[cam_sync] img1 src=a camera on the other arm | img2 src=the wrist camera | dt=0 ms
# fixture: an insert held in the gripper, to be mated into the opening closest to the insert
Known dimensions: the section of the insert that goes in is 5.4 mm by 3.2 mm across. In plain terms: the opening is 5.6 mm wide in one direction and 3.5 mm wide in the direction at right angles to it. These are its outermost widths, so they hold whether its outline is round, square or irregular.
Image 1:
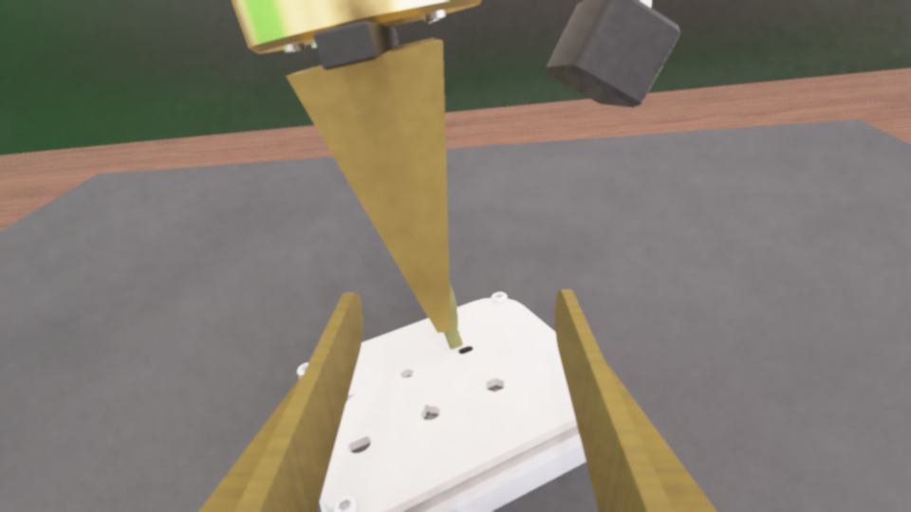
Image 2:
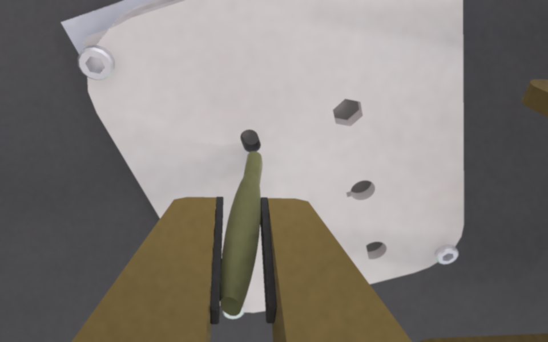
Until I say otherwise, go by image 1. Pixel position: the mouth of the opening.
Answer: (465, 349)
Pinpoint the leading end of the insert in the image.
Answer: (456, 346)
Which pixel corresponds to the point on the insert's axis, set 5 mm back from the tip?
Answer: (452, 334)
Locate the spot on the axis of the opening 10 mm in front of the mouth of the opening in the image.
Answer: (461, 327)
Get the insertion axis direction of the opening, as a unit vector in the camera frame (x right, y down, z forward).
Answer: [0.14, 0.88, 0.45]
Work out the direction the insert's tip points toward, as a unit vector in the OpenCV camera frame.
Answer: [0.31, 0.90, 0.30]
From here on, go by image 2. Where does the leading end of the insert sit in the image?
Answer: (255, 159)
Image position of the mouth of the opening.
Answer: (250, 141)
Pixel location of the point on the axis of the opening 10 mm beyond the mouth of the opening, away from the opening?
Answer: (253, 166)
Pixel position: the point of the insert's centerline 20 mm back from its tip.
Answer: (243, 231)
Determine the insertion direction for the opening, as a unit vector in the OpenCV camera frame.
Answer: [-0.10, -0.57, 0.81]
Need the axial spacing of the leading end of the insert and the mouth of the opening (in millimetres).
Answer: 3.0
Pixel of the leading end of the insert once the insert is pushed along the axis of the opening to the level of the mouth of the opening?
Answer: (254, 152)
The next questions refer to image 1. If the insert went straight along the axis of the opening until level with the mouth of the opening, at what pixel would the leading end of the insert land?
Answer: (457, 352)
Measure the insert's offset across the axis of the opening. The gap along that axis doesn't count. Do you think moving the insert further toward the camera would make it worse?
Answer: Yes
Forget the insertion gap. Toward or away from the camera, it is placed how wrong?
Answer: Too much toward the camera
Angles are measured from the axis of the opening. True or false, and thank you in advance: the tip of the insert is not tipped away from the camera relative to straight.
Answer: True
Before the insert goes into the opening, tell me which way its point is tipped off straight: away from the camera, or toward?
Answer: Toward
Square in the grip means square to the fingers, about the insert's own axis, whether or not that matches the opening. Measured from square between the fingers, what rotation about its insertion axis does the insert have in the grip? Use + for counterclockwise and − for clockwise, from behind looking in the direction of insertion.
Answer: 10°
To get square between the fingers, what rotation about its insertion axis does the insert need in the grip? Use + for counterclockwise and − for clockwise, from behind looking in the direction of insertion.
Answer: -10°
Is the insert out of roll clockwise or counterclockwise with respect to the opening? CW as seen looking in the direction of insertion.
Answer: clockwise
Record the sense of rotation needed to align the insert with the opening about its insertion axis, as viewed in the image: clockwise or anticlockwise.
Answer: anticlockwise
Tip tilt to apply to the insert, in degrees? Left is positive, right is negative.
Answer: +9°
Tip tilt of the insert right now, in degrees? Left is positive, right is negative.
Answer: -9°
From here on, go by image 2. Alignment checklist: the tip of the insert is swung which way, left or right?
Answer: right
